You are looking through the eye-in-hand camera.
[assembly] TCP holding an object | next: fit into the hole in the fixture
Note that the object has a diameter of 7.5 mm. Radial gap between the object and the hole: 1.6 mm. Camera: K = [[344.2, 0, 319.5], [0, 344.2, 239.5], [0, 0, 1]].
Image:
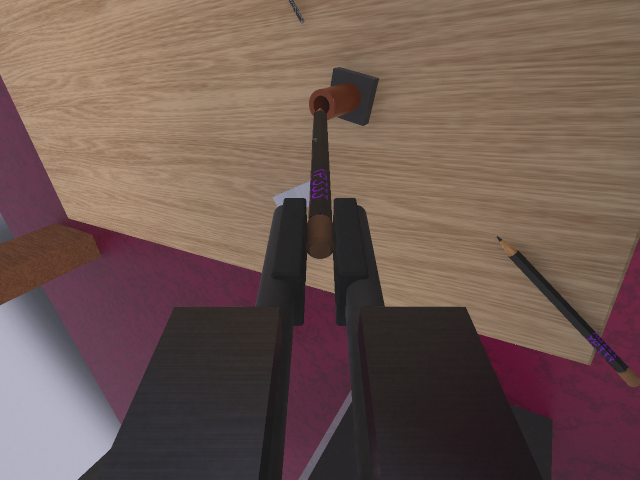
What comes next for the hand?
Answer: Tilt the object's rear end 15.2 deg up in the image and 27.8 deg away from the camera, pivoting on its leading end. Shift the object 1.3 mm up in the image and 4.3 mm away from the camera. Then push it straight in.

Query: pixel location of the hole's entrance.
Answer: (321, 105)

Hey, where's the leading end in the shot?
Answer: (320, 108)

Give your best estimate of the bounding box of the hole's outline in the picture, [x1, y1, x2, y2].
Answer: [313, 95, 329, 115]

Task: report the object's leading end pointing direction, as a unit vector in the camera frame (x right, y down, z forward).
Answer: [0.00, -0.60, 0.80]

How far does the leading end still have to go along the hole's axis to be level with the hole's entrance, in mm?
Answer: 9.1 mm

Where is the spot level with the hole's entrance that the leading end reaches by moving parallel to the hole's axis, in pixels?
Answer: (328, 106)
